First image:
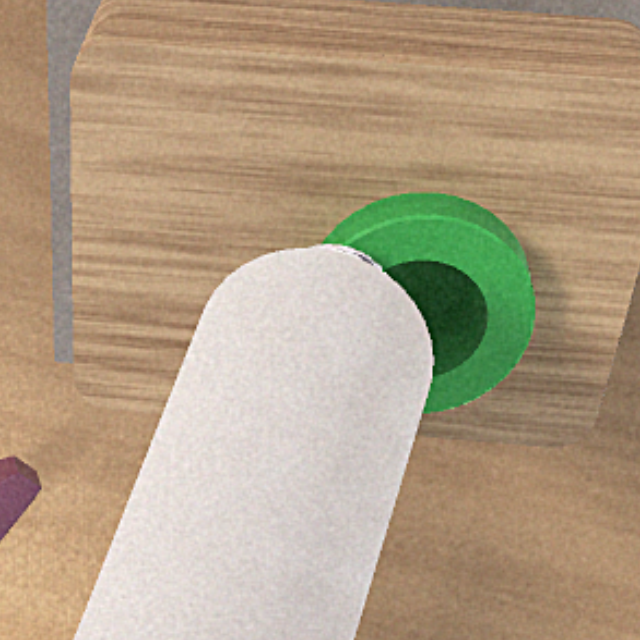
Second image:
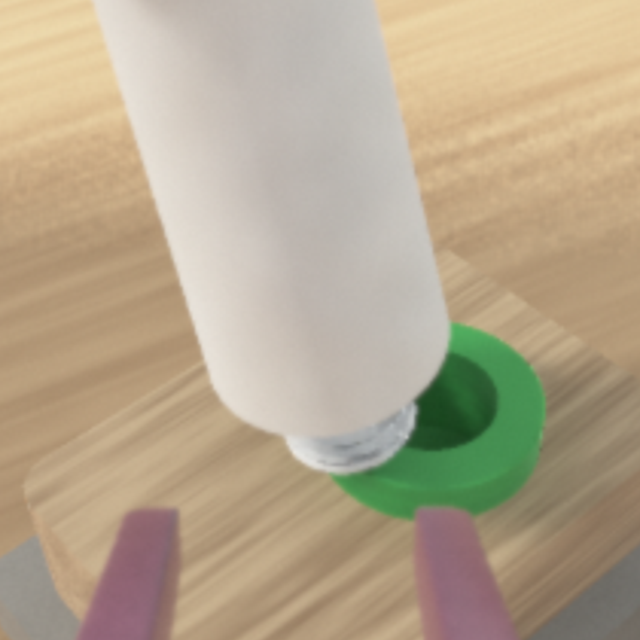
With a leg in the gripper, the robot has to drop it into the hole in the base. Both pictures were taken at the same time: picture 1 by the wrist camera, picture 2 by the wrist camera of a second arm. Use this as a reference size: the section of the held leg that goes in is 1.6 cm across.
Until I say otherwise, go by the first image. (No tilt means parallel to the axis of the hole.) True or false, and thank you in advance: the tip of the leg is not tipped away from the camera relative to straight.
False
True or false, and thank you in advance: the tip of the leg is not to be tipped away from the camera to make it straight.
True
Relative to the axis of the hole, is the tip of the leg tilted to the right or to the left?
Right
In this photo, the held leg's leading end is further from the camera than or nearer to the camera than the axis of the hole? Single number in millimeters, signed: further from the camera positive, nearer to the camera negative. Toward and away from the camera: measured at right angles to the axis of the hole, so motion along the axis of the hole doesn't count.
-4.3
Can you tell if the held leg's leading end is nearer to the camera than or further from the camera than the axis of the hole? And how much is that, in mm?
Nearer, 4.3 mm
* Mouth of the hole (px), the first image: [418, 321]
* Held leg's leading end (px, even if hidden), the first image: [331, 303]
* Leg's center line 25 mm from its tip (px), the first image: [296, 405]
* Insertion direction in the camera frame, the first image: [0.09, -0.63, 0.77]
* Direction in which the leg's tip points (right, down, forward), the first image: [0.24, -0.56, 0.79]
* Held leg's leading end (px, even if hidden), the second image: [349, 421]
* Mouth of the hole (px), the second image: [429, 397]
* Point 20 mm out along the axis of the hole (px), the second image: [436, 274]
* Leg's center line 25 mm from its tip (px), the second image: [308, 272]
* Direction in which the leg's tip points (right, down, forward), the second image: [0.20, 0.62, 0.76]
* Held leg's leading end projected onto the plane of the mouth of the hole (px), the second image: [349, 431]
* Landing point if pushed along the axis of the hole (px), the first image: [332, 295]
